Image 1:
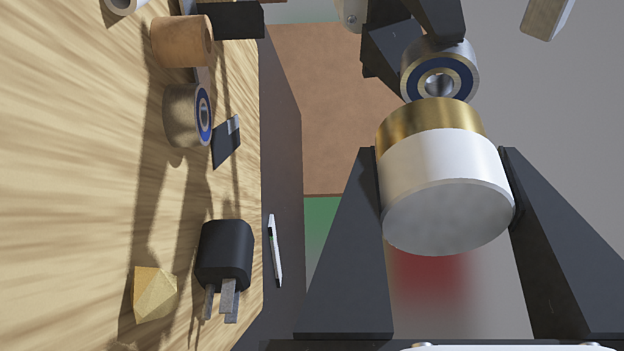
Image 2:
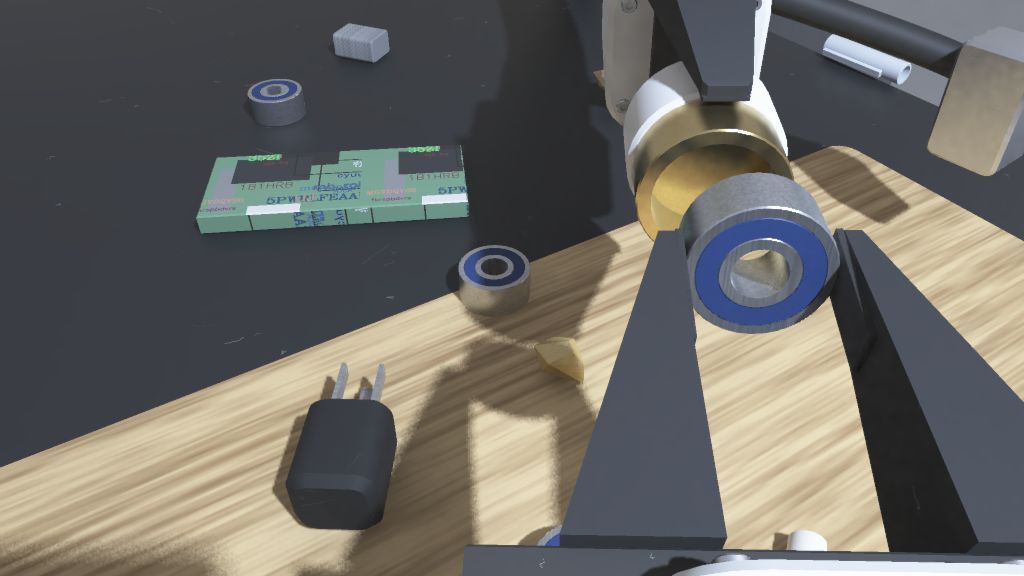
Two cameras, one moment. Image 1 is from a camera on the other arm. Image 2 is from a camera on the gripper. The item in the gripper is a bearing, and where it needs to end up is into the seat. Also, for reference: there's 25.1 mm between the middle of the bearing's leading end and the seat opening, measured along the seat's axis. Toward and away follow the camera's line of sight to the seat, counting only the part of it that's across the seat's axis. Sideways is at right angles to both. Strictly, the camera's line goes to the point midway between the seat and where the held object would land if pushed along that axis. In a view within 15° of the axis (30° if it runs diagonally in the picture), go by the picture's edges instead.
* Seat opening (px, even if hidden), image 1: (428, 137)
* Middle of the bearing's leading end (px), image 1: (439, 85)
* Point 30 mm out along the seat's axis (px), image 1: (416, 83)
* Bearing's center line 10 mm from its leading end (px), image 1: (437, 69)
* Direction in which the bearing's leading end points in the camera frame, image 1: [-0.11, 0.74, -0.66]
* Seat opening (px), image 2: (714, 199)
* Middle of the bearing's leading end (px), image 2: (749, 237)
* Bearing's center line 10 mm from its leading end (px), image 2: (756, 262)
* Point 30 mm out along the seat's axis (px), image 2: (732, 279)
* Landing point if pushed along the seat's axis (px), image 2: (731, 172)
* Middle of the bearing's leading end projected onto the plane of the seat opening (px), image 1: (451, 131)

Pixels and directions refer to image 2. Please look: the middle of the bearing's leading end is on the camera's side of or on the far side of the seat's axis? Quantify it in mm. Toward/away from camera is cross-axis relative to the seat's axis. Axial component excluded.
6.1 mm to the camera's side

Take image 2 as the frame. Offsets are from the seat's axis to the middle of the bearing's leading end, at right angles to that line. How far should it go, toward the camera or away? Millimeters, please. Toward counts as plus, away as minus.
-6.1 mm

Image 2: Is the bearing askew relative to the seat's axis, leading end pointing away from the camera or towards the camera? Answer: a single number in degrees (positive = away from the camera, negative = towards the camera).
6

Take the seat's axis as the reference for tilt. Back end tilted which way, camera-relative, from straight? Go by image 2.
Toward the camera.
